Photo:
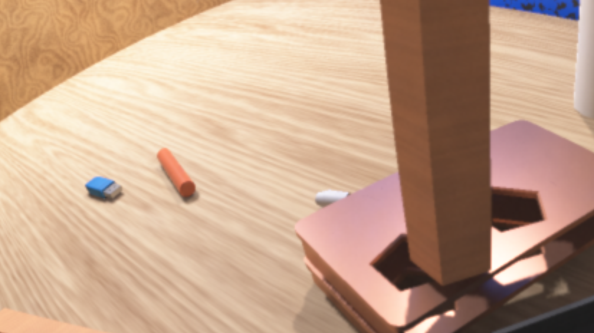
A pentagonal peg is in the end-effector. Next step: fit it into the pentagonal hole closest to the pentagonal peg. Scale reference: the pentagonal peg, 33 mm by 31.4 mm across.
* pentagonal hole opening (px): (415,259)
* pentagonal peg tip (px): (454,258)
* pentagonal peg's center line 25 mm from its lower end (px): (450,206)
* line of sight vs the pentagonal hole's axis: 50°
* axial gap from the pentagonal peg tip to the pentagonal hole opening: 5.7 mm
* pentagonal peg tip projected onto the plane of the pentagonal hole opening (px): (455,268)
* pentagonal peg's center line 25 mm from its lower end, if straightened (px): (450,206)
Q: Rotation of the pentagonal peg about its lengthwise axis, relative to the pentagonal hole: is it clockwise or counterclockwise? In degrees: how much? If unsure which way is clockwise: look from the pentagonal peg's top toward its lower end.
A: 0°
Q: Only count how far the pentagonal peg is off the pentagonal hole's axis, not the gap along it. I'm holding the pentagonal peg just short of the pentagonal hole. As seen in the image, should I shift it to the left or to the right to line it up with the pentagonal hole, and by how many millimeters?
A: To the left, 15.9 mm
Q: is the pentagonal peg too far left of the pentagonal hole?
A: no
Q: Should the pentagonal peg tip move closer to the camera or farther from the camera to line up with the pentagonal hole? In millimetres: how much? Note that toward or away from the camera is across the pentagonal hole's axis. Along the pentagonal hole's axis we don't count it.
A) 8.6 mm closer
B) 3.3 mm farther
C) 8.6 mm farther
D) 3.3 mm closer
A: C
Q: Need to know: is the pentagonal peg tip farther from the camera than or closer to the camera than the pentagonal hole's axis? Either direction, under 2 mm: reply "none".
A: closer
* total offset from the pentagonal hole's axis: 18.1 mm
